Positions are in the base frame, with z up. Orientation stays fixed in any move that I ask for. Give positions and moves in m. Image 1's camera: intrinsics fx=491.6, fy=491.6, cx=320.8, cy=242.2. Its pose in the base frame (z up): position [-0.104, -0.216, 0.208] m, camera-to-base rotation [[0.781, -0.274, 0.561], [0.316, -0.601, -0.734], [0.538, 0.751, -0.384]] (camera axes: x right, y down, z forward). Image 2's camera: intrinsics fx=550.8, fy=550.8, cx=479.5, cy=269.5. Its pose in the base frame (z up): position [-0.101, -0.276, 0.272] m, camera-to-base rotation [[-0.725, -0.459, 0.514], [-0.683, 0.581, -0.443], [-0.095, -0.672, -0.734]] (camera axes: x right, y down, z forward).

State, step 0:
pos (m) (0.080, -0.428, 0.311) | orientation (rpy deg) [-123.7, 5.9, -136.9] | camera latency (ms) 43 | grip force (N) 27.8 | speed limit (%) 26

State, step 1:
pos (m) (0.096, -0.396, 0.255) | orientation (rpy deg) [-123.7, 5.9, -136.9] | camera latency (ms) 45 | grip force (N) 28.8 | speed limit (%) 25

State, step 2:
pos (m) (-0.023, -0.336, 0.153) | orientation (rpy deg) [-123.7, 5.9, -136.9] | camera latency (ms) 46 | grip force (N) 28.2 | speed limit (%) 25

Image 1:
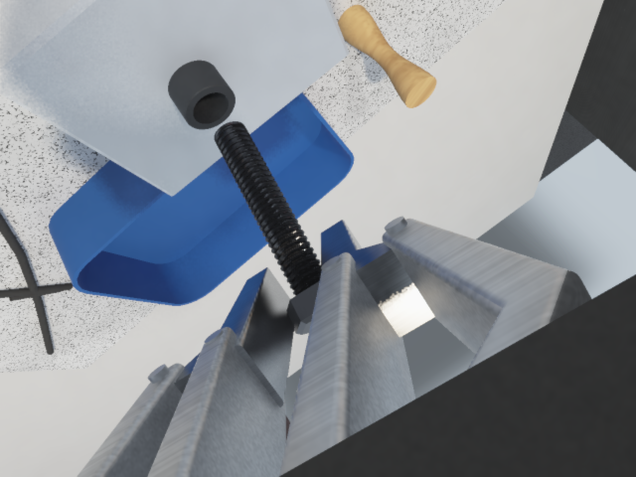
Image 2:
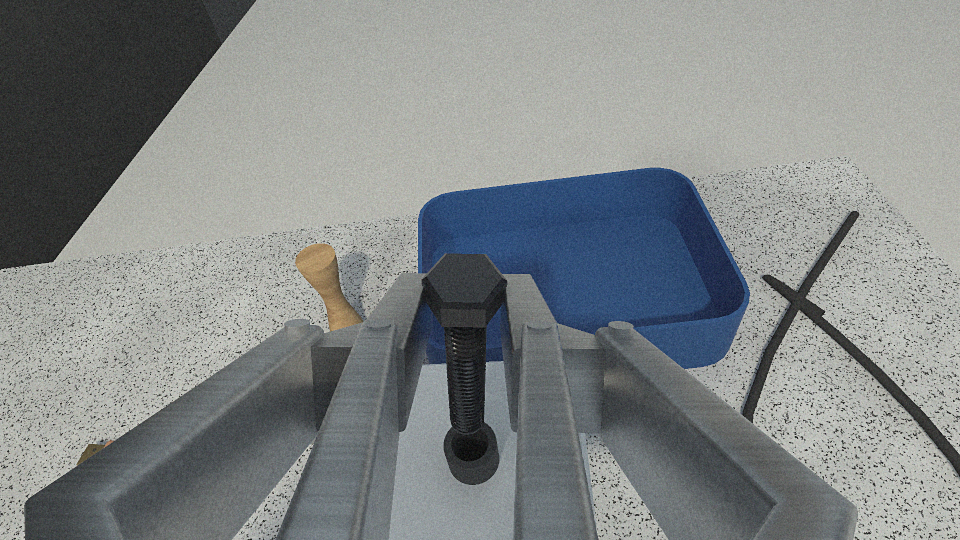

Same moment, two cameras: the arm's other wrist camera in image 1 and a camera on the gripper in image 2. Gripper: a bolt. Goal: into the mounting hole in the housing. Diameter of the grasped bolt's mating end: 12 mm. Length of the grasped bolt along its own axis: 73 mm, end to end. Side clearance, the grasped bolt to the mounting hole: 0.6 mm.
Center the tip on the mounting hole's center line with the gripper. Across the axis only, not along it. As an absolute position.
(-0.026, -0.333, 0.153)
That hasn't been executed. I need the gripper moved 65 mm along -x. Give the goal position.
(-0.088, -0.336, 0.153)
